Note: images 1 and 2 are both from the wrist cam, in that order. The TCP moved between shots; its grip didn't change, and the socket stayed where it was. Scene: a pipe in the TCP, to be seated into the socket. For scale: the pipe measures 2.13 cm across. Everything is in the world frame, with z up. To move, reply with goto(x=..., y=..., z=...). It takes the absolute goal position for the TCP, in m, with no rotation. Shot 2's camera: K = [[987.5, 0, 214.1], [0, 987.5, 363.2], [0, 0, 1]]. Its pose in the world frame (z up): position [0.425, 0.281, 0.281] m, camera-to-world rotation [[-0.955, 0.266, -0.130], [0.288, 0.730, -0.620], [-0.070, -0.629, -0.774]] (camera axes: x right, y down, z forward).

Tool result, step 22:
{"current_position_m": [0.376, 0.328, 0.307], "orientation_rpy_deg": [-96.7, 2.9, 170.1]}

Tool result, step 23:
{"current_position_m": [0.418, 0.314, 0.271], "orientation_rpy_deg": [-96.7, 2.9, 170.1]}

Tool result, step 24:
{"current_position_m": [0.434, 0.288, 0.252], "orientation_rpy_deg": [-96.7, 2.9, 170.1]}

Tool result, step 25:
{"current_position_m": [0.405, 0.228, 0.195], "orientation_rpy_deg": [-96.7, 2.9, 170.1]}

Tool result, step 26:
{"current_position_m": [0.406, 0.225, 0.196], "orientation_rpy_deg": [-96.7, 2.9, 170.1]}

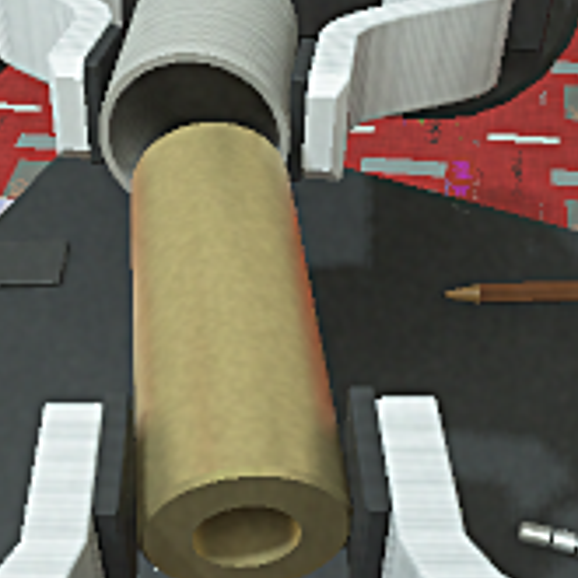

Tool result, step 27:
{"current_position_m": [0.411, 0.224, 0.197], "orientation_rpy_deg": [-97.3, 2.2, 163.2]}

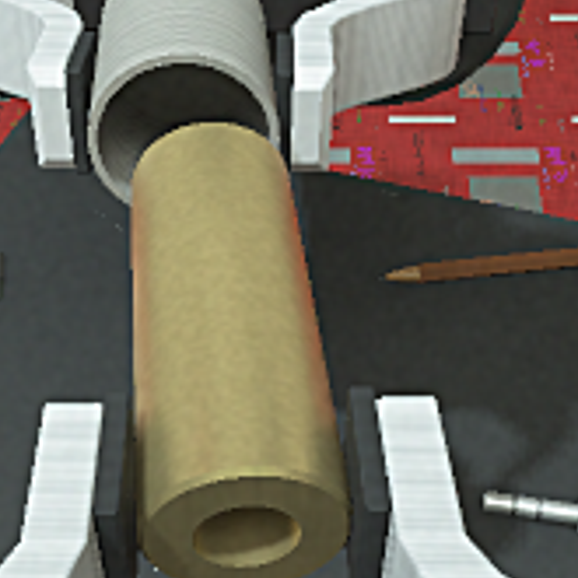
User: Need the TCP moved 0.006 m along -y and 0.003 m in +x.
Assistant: goto(x=0.414, y=0.218, z=0.197)
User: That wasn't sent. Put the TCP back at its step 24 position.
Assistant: goto(x=0.434, y=0.288, z=0.252)
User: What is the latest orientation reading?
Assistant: [-97.3, 2.2, 163.2]
